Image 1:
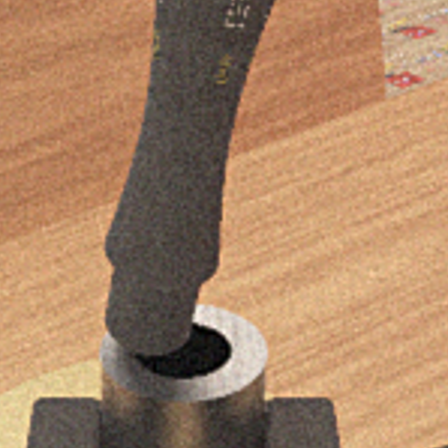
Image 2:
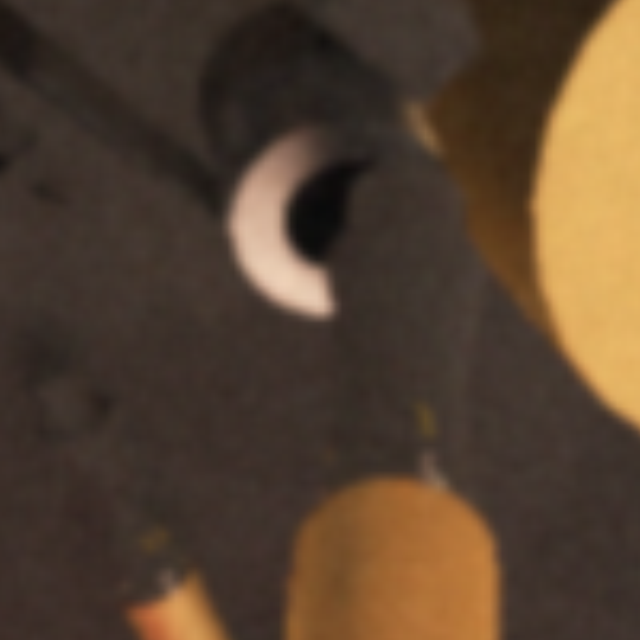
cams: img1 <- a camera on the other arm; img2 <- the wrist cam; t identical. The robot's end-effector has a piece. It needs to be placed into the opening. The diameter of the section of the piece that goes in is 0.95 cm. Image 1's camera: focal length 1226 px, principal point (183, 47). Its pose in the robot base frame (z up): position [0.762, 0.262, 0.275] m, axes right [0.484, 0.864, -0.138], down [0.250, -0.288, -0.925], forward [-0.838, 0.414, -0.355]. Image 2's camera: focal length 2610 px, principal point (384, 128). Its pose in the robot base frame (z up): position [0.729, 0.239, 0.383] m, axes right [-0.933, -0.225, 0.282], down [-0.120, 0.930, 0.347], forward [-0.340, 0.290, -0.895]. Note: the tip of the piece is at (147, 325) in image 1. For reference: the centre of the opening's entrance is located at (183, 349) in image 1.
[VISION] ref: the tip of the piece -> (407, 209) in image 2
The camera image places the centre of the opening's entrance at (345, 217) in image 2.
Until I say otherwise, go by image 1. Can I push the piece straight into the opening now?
No. Tilt the piece's rear end 9 deg left and 8 deg away from the camera, pivoting on its leading end. Move the piece 3.9 mm right and 2.9 mm towards the camera. Then push it straight in.
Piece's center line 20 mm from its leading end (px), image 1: (177, 177)
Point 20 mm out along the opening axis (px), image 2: (394, 348)
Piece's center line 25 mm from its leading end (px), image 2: (400, 386)
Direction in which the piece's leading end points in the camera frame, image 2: [0.03, -0.47, 0.88]
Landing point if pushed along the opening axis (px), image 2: (404, 202)
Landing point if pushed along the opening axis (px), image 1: (147, 334)
